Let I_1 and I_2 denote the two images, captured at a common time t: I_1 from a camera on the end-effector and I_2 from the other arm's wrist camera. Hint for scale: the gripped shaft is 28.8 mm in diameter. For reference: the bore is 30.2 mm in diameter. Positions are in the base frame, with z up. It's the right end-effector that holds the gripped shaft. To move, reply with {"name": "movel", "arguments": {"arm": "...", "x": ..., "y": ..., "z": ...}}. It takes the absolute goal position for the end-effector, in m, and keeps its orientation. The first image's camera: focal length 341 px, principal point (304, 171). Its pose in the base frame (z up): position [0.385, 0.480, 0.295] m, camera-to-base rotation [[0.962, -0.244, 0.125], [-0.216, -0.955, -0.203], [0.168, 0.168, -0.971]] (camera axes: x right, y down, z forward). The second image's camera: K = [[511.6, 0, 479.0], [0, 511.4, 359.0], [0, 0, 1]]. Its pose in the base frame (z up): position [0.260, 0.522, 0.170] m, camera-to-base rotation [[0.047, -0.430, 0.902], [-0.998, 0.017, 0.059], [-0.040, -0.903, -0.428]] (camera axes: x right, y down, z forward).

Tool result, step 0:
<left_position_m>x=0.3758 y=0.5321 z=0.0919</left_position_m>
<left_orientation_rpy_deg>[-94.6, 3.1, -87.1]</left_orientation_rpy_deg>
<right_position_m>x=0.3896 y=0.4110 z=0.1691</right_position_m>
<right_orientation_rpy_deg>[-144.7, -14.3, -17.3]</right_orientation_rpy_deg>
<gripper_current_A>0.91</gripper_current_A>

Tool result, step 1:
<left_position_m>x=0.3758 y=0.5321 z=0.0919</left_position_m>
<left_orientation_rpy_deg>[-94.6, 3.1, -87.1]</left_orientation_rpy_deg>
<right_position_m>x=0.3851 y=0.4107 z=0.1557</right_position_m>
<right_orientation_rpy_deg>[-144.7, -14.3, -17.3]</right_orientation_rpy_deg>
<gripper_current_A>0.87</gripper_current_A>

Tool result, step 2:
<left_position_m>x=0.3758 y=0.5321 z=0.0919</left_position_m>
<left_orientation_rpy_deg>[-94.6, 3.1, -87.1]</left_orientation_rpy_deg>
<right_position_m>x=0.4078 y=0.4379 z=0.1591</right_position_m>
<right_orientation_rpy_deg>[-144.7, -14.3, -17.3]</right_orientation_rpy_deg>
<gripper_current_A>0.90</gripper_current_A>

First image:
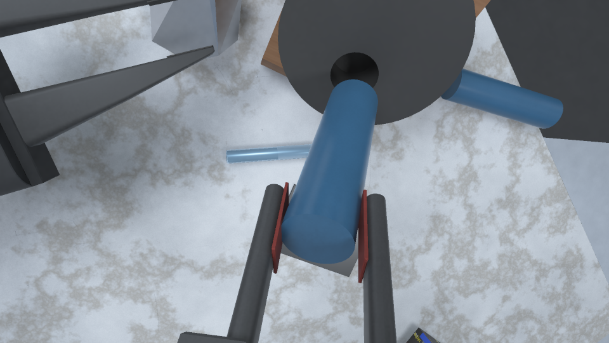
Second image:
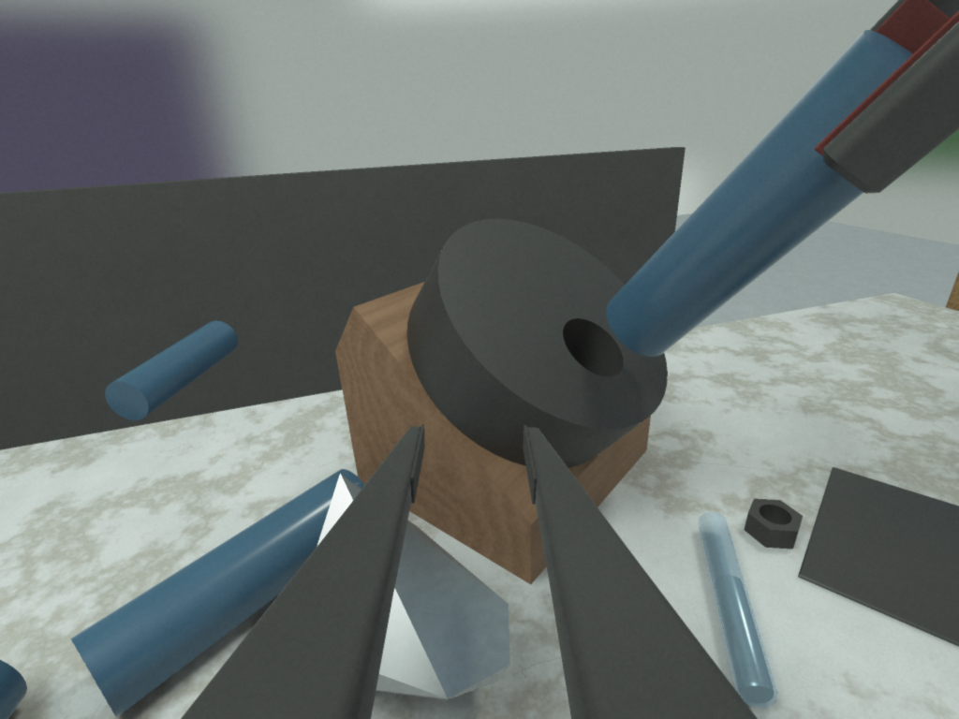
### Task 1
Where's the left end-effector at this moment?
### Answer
x=0.3758 y=0.5321 z=0.0919
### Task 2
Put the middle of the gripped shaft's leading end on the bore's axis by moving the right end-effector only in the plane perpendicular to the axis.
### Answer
{"name": "movel", "arguments": {"arm": "right", "x": 0.4081, "y": 0.4436, "z": 0.1627}}
